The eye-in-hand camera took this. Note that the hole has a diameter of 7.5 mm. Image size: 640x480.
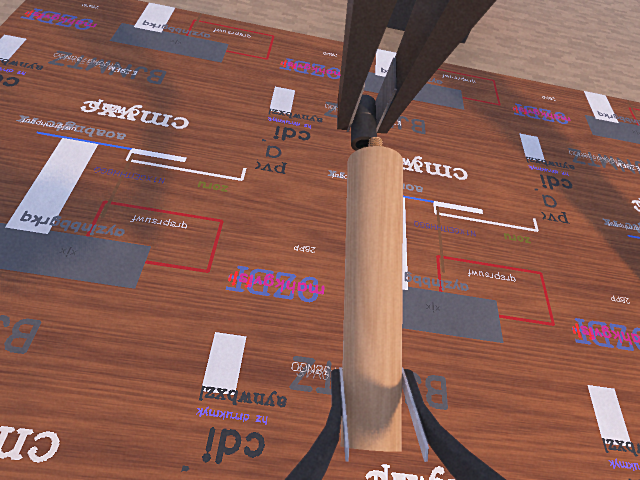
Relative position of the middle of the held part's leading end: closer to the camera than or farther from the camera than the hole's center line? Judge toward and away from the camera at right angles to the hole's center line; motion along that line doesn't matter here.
closer

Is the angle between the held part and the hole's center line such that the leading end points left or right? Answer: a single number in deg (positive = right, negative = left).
+2

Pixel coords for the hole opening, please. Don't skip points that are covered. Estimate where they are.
(363, 144)

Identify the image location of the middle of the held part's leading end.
(375, 140)

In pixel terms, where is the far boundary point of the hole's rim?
(364, 149)

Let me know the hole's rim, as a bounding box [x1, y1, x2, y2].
[355, 139, 372, 149]

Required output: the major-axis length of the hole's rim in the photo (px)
17 px

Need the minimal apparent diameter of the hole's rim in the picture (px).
10 px

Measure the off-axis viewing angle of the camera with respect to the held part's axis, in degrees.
53°

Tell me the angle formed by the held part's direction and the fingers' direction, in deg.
49°

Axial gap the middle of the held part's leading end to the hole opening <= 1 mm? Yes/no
yes

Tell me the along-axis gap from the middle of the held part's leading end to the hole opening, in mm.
0.3 mm

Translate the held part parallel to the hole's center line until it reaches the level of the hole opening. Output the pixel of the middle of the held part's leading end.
(375, 140)
